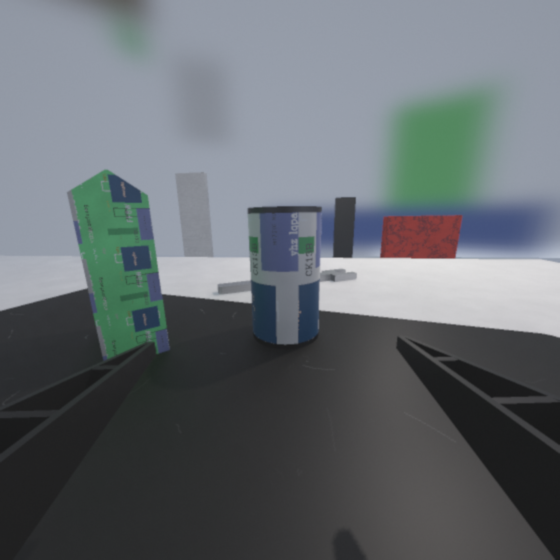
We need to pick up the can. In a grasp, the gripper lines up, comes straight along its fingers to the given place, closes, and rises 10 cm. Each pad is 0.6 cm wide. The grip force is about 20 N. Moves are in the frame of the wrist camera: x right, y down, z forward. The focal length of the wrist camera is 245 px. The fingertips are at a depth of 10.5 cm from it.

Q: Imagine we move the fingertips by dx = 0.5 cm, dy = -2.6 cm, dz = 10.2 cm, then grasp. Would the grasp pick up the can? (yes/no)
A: no
